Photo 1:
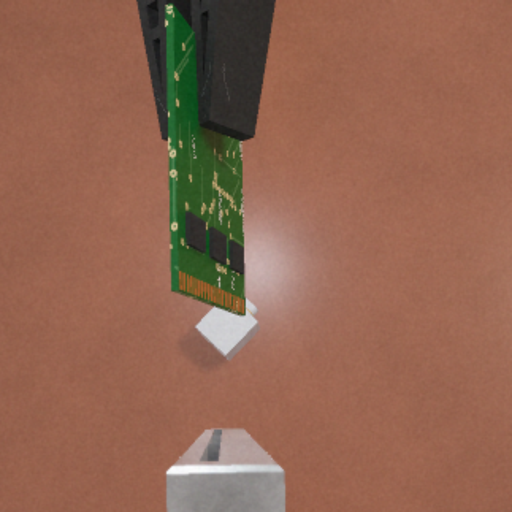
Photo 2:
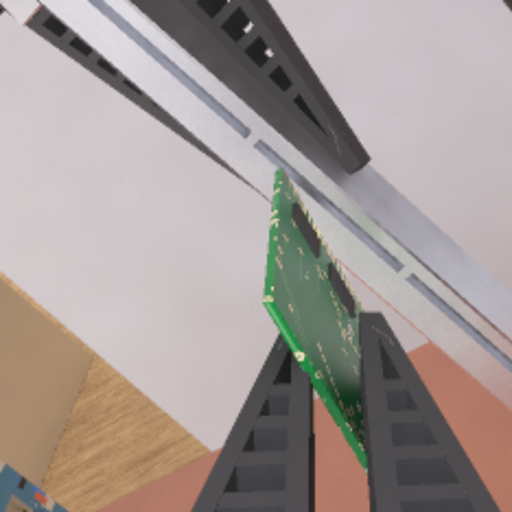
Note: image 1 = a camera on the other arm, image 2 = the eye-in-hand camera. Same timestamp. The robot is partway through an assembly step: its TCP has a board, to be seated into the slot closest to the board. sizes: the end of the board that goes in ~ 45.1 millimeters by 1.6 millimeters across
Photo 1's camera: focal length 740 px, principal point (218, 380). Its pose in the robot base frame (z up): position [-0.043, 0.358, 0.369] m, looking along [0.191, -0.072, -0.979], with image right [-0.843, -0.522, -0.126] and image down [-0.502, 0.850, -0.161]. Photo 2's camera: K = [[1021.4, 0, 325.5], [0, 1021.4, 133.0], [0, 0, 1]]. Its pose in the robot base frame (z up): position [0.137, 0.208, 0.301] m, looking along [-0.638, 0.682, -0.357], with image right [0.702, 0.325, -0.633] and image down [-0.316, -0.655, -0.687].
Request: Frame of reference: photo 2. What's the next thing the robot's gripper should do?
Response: Roll the board 19° counterclockwise, as seen from its back end. Then push it straight in.
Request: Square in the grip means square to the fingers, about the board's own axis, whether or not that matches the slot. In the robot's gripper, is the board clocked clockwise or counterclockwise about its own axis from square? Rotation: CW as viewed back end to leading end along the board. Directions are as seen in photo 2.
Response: counterclockwise
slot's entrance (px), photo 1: (215, 438)
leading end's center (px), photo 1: (213, 305)
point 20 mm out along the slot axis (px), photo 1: (214, 349)
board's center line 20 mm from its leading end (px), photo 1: (211, 217)
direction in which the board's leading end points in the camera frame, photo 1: [0.02, 1.00, -0.04]
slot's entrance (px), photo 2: (330, 207)
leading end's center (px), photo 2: (332, 261)
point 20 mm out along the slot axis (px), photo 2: (332, 242)
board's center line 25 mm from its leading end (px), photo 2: (335, 320)
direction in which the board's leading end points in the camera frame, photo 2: [-0.02, -0.30, 0.95]
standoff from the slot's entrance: 30.0 mm
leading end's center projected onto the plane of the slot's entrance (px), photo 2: (330, 206)
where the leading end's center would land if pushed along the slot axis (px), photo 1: (215, 438)
